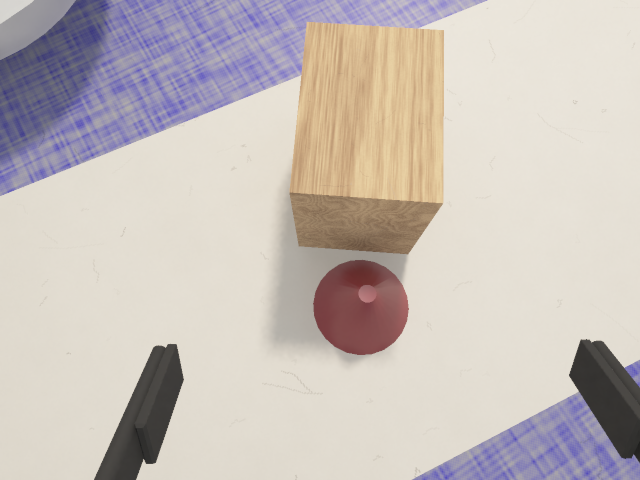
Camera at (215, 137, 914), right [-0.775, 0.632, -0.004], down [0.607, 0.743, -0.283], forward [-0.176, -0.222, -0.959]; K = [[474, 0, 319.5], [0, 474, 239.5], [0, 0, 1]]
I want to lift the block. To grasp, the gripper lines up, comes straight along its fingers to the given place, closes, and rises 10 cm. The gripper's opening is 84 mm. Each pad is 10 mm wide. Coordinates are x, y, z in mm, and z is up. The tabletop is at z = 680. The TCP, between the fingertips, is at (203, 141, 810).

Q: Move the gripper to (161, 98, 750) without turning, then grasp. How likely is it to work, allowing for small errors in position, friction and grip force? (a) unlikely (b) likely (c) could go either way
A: c

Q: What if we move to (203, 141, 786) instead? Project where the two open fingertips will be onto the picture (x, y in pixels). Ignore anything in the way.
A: (206, 364) and (527, 361)

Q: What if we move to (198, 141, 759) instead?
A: (240, 356) and (503, 353)

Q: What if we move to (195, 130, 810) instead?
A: (180, 297) and (558, 292)

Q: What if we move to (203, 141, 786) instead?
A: (206, 364) and (527, 361)

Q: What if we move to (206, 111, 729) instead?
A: (189, 312) and (404, 310)
